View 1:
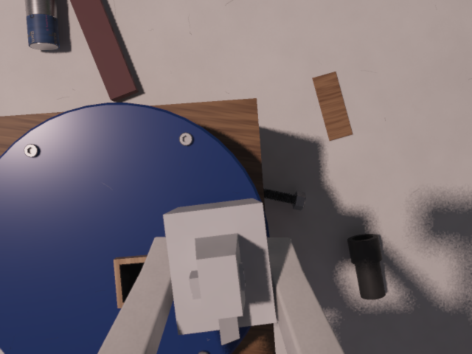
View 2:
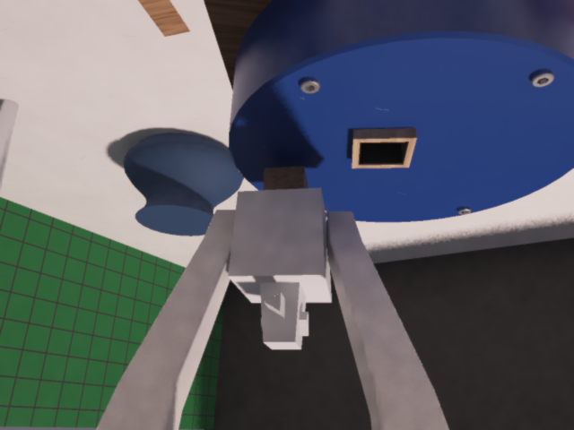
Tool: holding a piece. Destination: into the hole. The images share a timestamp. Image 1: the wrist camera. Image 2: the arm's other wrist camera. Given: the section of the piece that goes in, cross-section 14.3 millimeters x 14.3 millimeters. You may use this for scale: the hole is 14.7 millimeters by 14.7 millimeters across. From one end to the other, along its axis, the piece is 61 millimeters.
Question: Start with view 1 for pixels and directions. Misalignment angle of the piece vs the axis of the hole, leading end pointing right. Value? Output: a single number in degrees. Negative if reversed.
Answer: 1

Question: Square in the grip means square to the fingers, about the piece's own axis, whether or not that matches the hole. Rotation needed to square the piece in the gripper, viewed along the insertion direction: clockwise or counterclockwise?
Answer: Clockwise

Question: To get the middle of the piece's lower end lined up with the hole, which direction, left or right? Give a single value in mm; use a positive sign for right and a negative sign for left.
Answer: -32.2

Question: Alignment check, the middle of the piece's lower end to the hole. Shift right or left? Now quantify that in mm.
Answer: 32.2 mm left

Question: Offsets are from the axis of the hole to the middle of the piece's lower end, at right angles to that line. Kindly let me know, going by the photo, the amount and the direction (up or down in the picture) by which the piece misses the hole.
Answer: Up, 16.3 mm

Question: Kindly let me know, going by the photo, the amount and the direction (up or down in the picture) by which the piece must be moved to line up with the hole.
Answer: Down, 16.3 mm

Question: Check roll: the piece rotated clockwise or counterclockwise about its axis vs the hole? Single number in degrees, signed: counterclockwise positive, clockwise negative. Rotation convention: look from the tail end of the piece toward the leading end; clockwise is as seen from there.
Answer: 2

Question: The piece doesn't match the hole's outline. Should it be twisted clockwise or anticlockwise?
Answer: clockwise

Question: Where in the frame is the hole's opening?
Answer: (140, 281)

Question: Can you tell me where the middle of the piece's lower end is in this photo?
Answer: (221, 240)

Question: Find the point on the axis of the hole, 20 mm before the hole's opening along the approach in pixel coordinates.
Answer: (129, 298)

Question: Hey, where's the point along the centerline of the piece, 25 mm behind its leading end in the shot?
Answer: (220, 255)

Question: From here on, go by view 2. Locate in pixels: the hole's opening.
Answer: (382, 154)

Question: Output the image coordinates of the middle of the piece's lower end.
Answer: (286, 175)

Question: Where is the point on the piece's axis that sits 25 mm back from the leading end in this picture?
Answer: (285, 240)

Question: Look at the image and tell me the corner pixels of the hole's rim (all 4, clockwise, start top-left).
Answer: (361, 143), (407, 142), (402, 164), (359, 164)

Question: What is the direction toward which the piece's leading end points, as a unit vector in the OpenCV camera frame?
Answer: [0.02, -0.92, 0.39]

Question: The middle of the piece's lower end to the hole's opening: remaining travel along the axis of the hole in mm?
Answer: 0.7 mm

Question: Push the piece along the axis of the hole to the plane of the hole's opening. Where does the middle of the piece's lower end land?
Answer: (286, 174)

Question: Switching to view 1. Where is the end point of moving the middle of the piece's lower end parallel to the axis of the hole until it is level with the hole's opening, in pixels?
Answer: (221, 240)
